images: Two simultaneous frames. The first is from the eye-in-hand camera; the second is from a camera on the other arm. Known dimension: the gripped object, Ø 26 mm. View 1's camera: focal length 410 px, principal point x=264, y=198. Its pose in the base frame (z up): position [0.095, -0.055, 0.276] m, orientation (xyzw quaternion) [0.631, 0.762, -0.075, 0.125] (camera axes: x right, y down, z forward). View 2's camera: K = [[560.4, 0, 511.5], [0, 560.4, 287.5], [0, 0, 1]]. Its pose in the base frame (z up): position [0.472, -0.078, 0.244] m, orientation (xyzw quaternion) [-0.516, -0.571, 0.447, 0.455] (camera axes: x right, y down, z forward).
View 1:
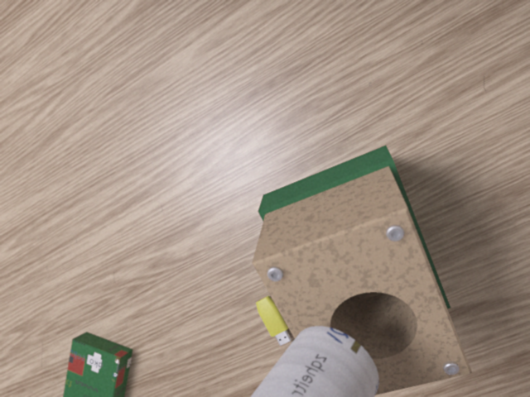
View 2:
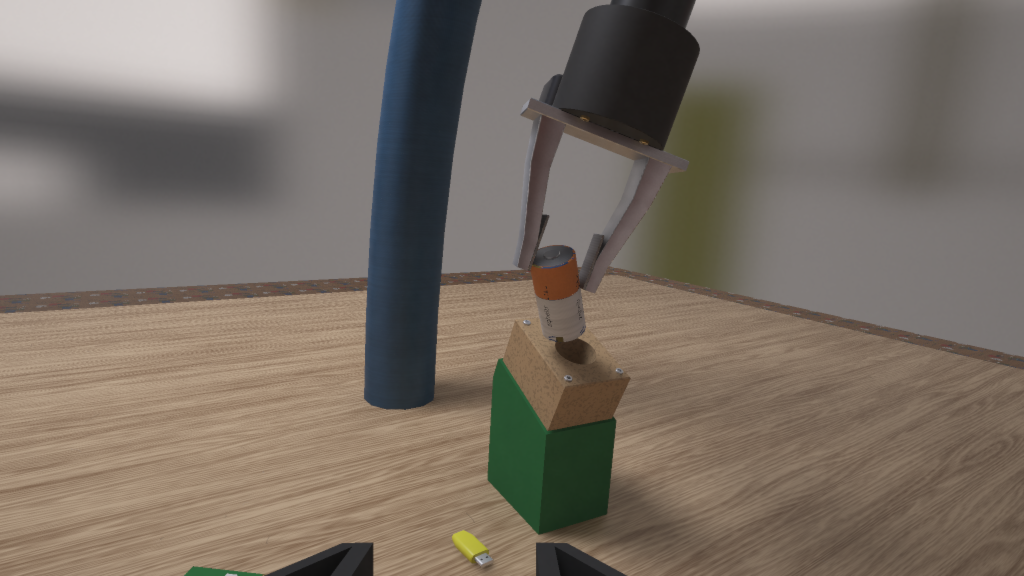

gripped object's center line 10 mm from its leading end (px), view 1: x=319, y=389
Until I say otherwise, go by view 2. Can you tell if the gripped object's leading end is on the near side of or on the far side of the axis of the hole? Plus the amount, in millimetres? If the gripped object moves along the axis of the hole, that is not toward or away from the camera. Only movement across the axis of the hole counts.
near side, 5.6 mm
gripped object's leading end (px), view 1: x=334, y=364
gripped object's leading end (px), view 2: x=563, y=329
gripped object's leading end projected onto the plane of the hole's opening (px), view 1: x=332, y=329
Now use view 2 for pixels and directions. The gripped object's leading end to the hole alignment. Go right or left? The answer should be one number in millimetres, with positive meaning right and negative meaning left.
+11.1
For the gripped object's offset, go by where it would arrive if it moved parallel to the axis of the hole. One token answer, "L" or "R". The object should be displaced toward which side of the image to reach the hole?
R
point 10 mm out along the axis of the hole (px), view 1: x=377, y=350
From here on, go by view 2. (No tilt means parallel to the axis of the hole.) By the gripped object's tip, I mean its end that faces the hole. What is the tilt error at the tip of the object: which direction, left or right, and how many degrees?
Right, 23.4°
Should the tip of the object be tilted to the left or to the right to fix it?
The tip should be tilted to the left.
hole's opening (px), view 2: x=575, y=350
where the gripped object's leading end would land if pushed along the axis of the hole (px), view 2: x=556, y=348
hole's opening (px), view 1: x=373, y=326
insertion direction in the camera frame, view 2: [-0.24, 0.83, 0.50]
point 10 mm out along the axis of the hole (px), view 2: x=580, y=337
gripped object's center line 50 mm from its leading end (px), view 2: x=551, y=255
